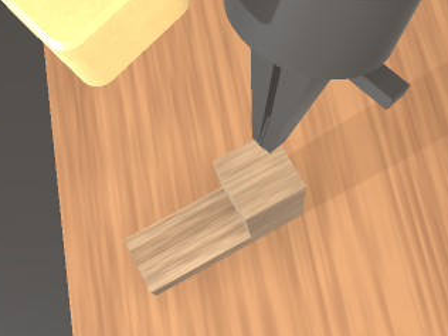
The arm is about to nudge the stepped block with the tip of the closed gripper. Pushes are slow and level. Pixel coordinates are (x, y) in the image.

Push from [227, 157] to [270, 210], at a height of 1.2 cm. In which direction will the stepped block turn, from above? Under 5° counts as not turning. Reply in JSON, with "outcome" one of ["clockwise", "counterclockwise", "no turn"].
{"outcome": "clockwise"}

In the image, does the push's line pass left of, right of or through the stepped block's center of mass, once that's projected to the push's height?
Right of it

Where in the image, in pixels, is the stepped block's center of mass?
[237, 207]

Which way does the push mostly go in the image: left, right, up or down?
down
